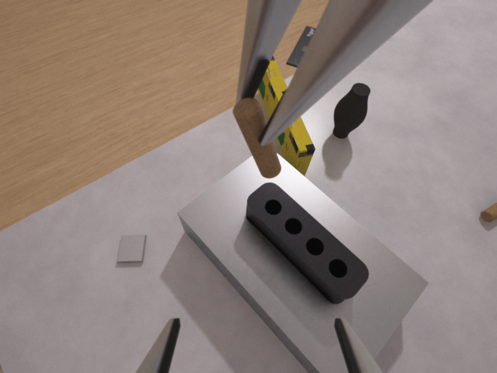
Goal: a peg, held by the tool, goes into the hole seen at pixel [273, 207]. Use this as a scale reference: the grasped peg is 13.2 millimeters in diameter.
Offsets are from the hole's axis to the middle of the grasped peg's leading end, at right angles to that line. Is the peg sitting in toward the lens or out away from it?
in
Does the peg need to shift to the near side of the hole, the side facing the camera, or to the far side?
far
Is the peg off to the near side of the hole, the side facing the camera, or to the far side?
near
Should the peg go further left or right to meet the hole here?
right
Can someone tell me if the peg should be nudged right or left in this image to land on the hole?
It should be nudged right.
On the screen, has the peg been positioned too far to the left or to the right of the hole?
It has been positioned too far to the left.
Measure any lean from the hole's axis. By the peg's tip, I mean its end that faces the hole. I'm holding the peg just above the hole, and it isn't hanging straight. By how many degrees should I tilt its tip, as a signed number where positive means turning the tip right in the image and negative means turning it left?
-19°
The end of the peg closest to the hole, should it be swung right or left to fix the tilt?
It should be swung left.
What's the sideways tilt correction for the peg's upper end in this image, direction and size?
Right, 19°
